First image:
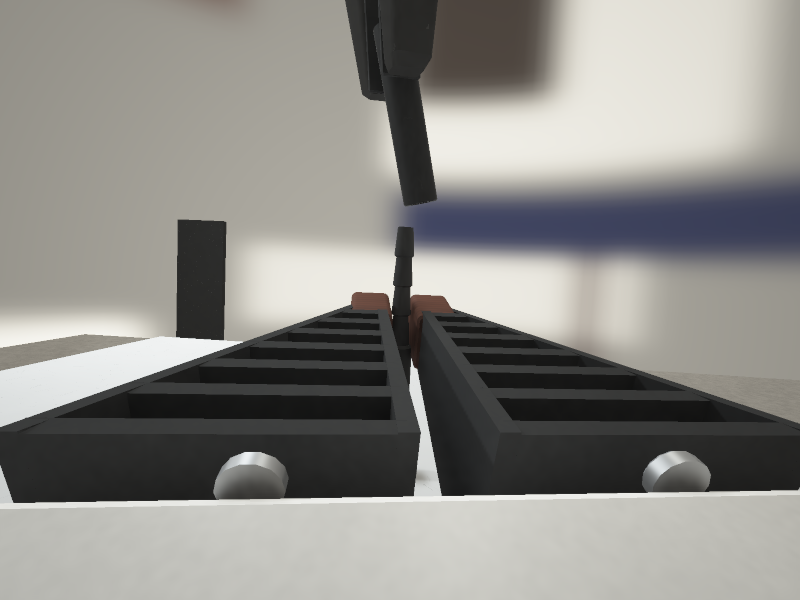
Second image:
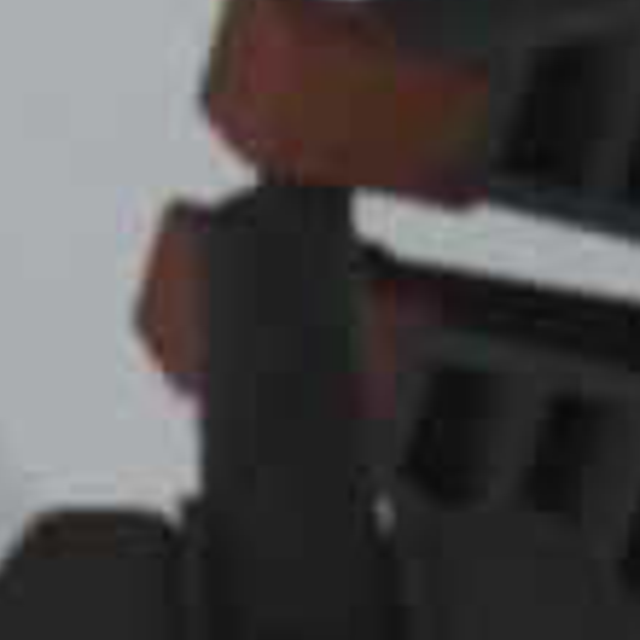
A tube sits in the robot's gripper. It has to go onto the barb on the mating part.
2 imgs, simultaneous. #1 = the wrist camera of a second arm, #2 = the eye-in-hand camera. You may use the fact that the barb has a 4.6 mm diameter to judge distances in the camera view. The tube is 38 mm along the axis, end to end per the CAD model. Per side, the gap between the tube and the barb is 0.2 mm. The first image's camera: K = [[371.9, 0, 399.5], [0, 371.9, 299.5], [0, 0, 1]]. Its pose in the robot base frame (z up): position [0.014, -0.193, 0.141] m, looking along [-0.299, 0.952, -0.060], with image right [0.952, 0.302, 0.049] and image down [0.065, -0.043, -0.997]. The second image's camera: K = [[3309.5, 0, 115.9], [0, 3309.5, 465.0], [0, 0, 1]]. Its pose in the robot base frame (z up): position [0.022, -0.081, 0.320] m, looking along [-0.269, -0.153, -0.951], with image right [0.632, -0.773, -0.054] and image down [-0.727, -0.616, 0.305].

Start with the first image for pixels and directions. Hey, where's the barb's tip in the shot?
[405, 227]
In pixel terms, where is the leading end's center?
[420, 203]
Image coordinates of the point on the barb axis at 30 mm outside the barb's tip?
[413, 86]
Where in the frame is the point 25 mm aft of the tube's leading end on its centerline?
[401, 90]
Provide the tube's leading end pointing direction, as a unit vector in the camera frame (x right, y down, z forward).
[0.18, 0.96, 0.20]
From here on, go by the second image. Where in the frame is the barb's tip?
[337, 314]
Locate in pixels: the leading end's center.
[271, 251]
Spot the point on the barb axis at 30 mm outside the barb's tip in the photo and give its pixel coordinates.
[380, 503]
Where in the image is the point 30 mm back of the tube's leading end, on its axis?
[296, 598]
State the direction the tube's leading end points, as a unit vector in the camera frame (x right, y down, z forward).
[0.00, -0.55, 0.84]
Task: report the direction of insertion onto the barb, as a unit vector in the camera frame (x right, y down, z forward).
[0.00, -0.32, 0.95]
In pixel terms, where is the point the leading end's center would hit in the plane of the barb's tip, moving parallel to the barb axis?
[265, 220]
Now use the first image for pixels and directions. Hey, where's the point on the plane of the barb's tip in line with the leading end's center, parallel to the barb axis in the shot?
[419, 229]
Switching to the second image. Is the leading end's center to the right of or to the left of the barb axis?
Left
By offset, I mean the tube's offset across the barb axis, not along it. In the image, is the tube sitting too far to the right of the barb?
No
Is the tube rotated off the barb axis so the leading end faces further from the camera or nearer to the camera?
Nearer
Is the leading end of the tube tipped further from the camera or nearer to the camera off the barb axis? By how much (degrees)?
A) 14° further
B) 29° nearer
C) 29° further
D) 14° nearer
D
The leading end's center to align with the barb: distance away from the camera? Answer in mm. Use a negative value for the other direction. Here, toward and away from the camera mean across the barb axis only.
+5.8
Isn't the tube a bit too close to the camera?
Yes
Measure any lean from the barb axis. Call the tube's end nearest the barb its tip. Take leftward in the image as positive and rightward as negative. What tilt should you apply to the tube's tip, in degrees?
3°
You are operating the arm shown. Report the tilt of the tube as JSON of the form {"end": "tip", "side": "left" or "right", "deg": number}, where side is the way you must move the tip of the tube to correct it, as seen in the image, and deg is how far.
{"end": "tip", "side": "left", "deg": 3}
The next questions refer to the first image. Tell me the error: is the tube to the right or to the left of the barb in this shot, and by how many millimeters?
To the right, 3.2 millimeters
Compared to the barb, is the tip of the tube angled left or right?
Right.
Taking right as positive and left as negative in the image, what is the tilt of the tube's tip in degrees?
13°
